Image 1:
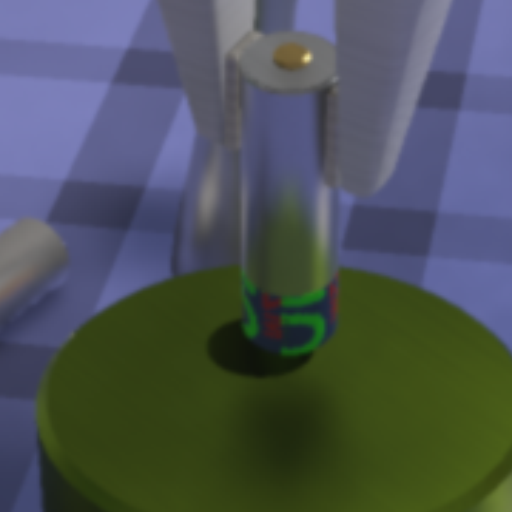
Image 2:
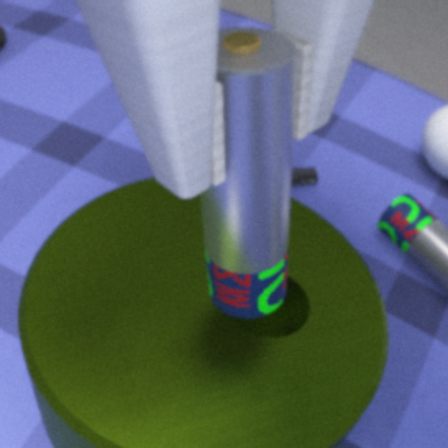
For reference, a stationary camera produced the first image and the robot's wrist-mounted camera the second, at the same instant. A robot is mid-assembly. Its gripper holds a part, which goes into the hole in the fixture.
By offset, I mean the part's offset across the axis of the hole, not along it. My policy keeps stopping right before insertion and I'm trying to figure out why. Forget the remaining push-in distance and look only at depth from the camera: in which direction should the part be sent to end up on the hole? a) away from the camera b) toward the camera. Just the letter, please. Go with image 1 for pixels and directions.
a
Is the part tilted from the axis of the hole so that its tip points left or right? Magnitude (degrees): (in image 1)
0°
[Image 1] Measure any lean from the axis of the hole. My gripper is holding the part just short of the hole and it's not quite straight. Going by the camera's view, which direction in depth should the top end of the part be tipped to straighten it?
Away from the camera
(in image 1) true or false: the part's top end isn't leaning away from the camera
true
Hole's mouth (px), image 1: [260, 346]
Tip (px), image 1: [289, 322]
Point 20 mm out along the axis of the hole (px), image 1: [260, 236]
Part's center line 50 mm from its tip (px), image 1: [291, 60]
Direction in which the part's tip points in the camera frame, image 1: [0.04, 0.69, 0.72]
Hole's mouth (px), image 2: [268, 302]
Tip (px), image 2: [247, 289]
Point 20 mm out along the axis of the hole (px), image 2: [289, 235]
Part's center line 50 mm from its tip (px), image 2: [241, 47]
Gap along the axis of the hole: 7 mm
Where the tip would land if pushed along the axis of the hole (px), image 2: [241, 312]
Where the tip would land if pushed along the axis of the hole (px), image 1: [289, 362]
